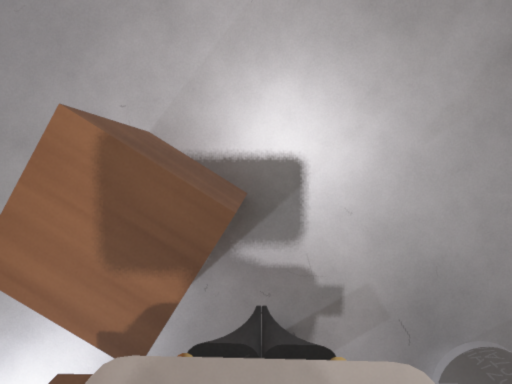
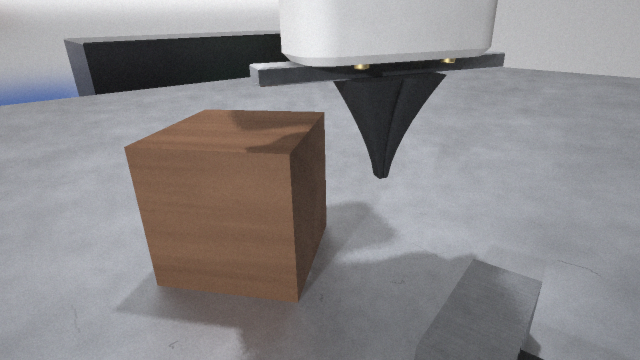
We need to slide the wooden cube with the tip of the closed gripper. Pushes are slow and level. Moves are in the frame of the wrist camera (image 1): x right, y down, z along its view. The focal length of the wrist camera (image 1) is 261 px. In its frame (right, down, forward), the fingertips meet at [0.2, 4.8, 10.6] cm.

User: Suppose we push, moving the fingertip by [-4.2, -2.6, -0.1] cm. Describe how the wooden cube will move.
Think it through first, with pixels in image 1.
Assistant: The push goes from [261, 311] to [156, 247].
In image 1, it goes mostly left.
The center of mass is at [144, 222]. Projected to the push's height, it's at [130, 229].
The push's line passes through the center of mass.
Pushing left, through the center of mass, slides it with almost no turn.
Answer: It slides along with almost no turn.
